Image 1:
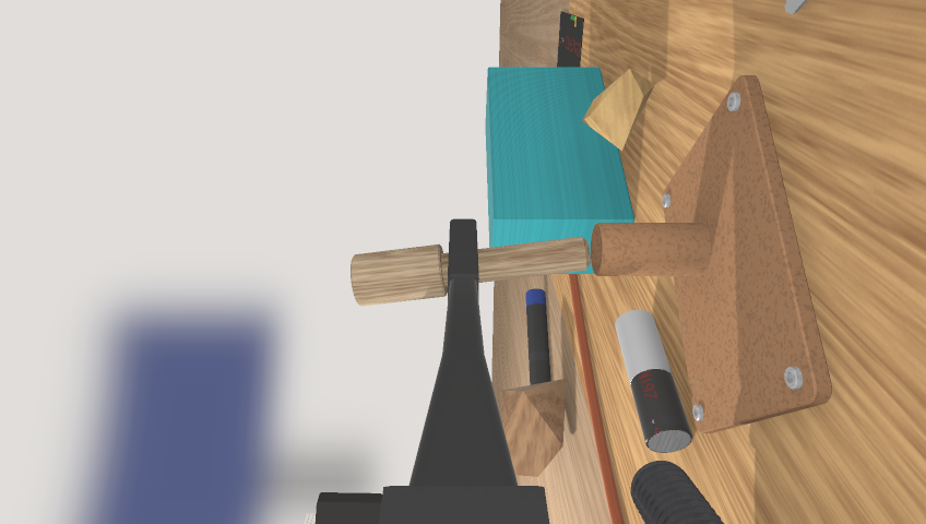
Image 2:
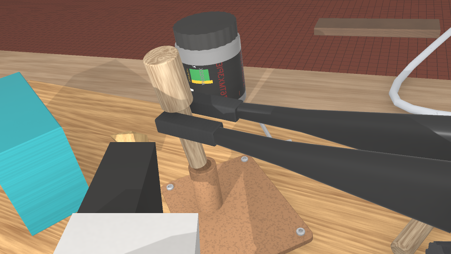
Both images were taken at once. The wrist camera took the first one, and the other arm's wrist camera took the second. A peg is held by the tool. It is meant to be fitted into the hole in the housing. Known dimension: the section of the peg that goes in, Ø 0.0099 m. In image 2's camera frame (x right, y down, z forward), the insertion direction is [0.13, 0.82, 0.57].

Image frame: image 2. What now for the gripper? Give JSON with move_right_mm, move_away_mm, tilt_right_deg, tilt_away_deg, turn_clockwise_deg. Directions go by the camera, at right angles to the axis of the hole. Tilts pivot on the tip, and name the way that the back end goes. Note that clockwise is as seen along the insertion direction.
{"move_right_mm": 1.6, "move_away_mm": 0.6, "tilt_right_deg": 5, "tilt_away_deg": 6, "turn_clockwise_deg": 0}
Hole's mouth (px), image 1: (596, 249)
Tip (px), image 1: (588, 252)
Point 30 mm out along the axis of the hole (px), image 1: (491, 249)
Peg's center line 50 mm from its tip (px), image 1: (417, 273)
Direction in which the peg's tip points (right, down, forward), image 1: [0.99, -0.12, -0.07]
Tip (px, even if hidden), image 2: (198, 163)
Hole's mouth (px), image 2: (201, 164)
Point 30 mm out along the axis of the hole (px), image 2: (192, 118)
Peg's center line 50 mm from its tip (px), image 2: (172, 89)
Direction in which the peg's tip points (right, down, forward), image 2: [0.19, 0.73, 0.65]
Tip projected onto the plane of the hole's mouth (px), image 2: (199, 166)
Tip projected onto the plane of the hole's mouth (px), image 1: (595, 252)

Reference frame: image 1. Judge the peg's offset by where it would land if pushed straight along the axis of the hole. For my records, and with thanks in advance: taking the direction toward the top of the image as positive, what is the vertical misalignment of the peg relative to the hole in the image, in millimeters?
-1 mm

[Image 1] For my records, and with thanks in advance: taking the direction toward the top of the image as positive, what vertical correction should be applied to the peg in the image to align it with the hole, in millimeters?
+1 mm
